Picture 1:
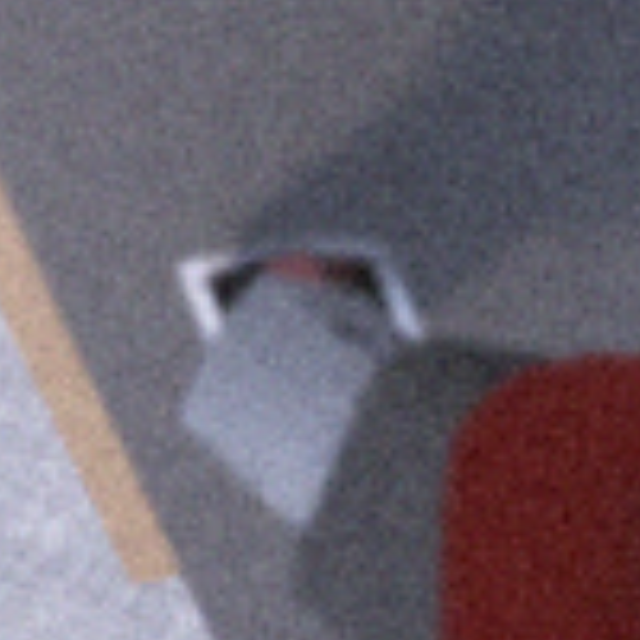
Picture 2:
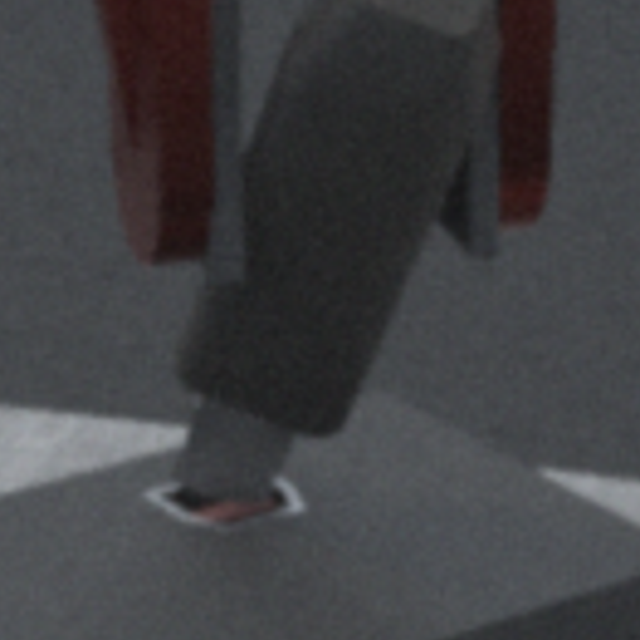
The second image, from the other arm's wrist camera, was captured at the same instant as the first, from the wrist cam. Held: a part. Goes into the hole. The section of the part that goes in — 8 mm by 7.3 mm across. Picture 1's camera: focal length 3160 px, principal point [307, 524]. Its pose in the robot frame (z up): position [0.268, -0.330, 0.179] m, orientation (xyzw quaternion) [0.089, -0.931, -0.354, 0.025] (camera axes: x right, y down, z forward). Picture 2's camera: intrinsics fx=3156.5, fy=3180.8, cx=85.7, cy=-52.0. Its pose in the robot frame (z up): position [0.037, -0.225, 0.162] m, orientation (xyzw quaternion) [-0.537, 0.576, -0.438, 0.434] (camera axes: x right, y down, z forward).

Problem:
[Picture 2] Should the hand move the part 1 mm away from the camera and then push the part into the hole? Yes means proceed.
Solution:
No. That move goes the wrong way. Tilt the part's rear end 14° left and 31° away from the camera, pivoting on its leading end. Roll it 44° clockwise, as seen from its rear end. Shift the part 1 mm toward the camera. Then slide it straight in.
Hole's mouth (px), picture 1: [309, 325]
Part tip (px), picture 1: [277, 354]
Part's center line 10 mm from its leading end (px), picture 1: [400, 458]
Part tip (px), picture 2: [228, 460]
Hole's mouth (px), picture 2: [231, 499]
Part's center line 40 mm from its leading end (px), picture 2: [372, 100]
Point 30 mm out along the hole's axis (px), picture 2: [223, 107]
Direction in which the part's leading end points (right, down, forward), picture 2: [-0.20, 0.70, 0.69]
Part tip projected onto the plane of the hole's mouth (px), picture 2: [229, 491]
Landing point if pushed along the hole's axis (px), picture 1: [278, 320]

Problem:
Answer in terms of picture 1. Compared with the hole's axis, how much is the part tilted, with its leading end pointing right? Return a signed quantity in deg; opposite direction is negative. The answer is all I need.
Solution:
-32

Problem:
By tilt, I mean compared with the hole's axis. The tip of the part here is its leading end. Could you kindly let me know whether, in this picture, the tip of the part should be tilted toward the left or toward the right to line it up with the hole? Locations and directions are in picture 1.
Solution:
The tip should be tilted toward the right.
